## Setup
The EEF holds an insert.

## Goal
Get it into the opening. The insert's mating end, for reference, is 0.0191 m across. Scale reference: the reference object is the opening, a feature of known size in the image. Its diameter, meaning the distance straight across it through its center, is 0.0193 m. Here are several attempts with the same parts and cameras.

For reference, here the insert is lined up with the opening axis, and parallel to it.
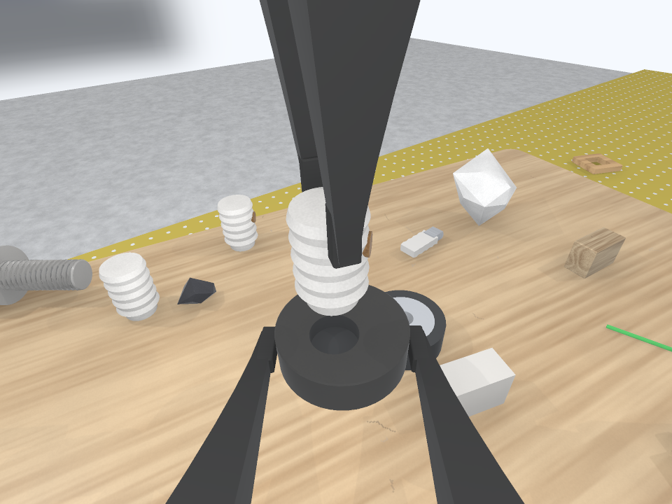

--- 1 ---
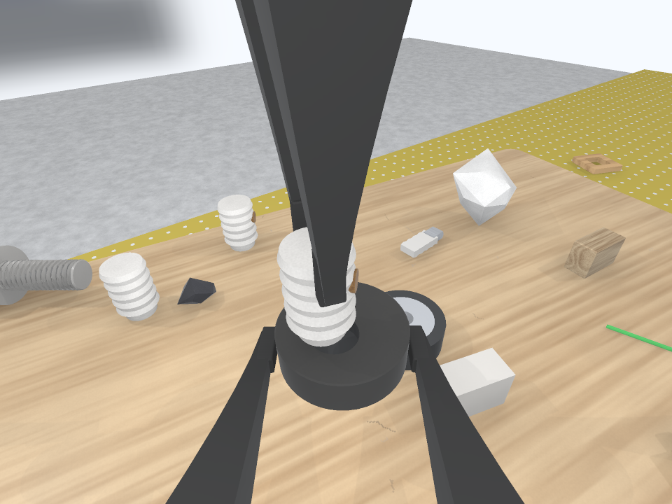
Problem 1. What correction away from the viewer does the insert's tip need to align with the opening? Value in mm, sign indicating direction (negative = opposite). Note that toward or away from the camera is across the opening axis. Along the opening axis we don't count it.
+1.4
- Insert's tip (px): [322, 327]

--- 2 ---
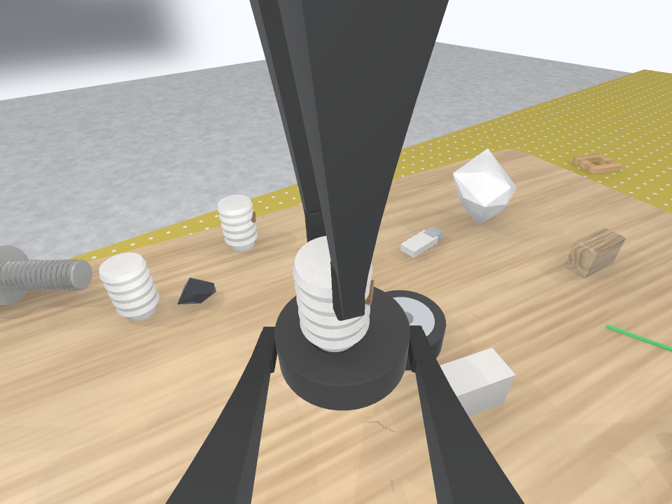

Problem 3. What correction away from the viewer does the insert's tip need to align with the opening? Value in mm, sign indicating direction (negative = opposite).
+1.8
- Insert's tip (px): [335, 330]

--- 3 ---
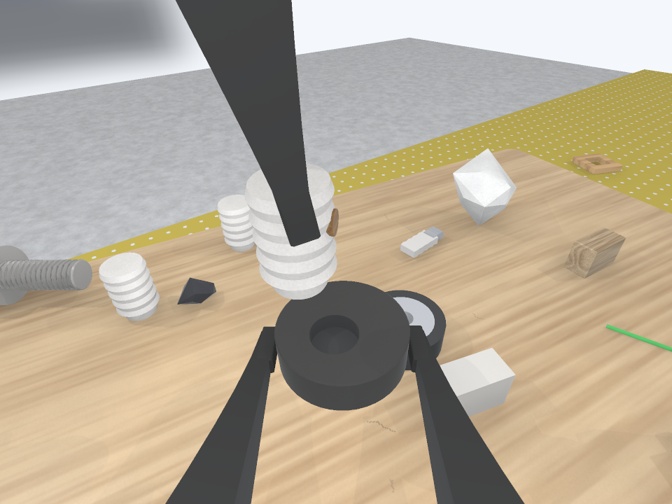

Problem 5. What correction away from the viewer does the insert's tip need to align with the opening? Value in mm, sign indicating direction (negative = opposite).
+0.1
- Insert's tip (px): [300, 280]

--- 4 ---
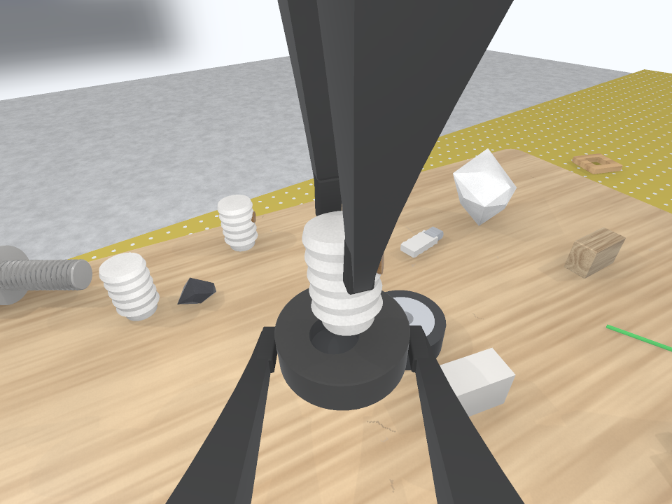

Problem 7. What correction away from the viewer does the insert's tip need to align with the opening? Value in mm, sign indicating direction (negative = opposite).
+2.5
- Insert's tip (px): [348, 318]

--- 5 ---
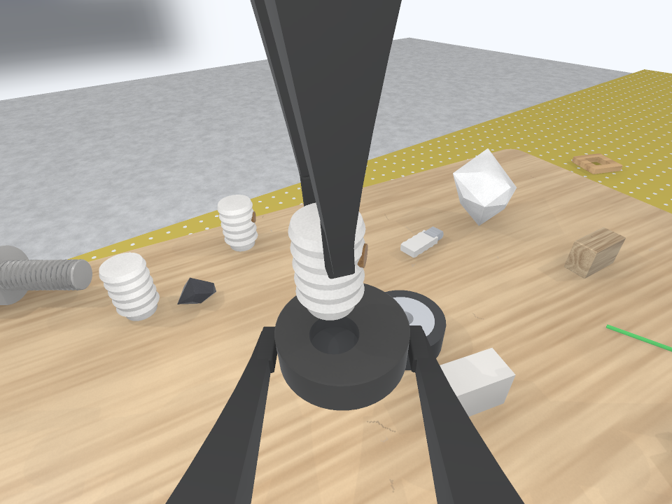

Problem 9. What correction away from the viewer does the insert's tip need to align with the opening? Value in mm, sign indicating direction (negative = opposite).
-6.3
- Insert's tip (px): [330, 302]

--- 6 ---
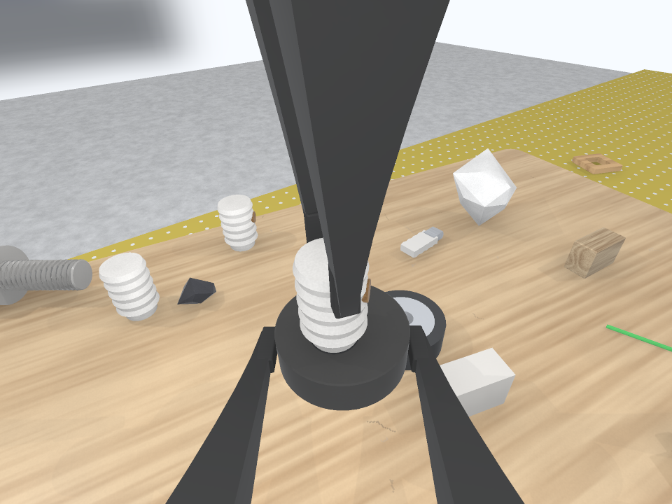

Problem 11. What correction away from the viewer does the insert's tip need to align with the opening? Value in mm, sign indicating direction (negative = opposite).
0.0
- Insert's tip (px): [334, 333]

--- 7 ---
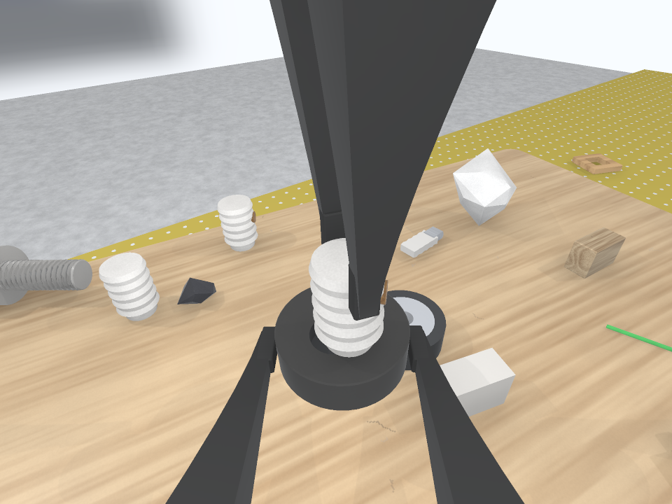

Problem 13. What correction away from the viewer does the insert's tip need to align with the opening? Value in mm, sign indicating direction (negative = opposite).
+3.4
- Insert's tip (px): [349, 337]
